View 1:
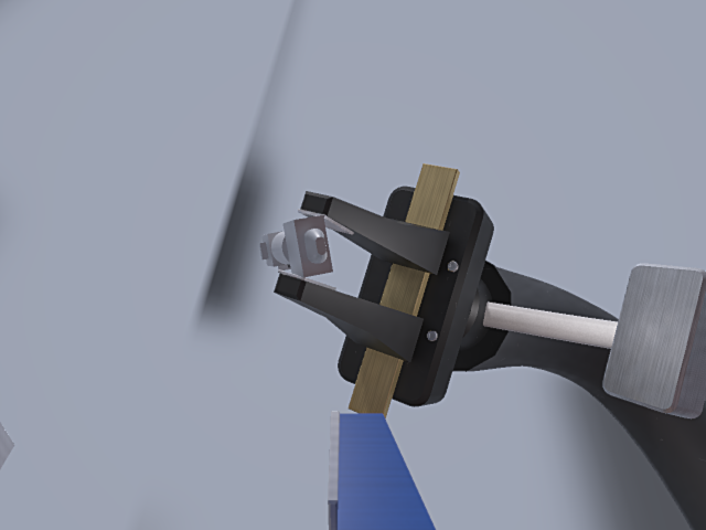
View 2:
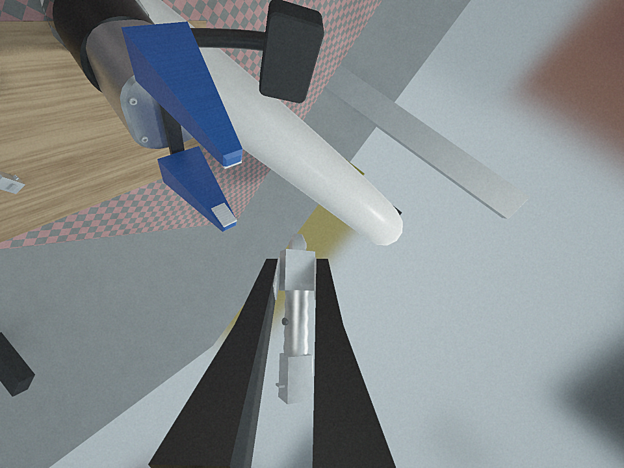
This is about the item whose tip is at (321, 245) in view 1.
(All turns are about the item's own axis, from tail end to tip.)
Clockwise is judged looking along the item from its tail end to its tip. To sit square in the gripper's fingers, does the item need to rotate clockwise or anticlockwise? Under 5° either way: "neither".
anticlockwise
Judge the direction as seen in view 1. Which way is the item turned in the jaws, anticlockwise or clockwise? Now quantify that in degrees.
28° anticlockwise
